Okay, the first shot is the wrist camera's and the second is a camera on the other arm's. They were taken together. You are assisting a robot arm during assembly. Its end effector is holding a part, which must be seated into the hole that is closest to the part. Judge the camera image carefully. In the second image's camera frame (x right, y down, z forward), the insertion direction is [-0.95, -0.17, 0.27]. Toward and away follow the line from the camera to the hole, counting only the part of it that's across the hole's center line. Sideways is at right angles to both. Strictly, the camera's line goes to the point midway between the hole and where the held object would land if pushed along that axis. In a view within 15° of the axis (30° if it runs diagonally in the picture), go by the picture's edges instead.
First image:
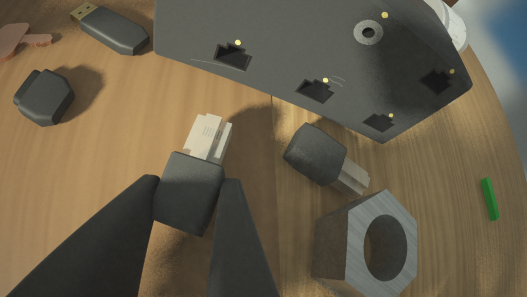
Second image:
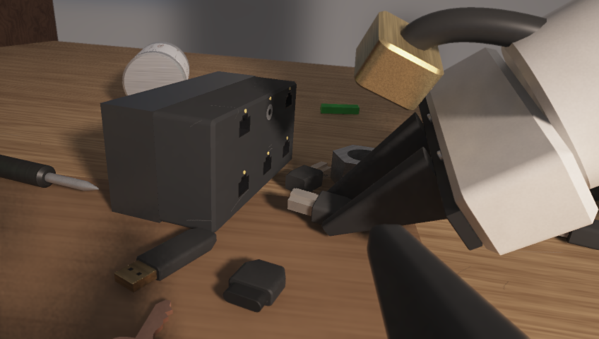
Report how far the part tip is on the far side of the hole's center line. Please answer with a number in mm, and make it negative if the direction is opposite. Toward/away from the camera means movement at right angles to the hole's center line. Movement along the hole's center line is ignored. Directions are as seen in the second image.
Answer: 3.8
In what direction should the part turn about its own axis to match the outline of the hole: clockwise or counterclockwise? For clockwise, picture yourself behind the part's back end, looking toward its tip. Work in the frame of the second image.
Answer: Clockwise
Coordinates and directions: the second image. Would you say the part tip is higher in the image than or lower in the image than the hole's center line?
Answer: Lower
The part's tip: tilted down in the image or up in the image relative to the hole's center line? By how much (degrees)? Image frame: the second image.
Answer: 5 degrees up
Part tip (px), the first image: (215, 123)
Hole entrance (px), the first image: (232, 57)
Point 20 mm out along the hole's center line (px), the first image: (216, 96)
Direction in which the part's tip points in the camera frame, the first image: [0.25, -0.87, 0.42]
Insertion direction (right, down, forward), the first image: [0.18, -0.87, 0.46]
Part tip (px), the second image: (291, 198)
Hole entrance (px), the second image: (243, 186)
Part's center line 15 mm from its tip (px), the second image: (316, 205)
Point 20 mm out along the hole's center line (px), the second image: (276, 192)
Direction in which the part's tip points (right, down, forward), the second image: [-0.92, -0.25, 0.29]
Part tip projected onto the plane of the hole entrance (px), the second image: (245, 189)
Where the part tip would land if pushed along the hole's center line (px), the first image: (236, 65)
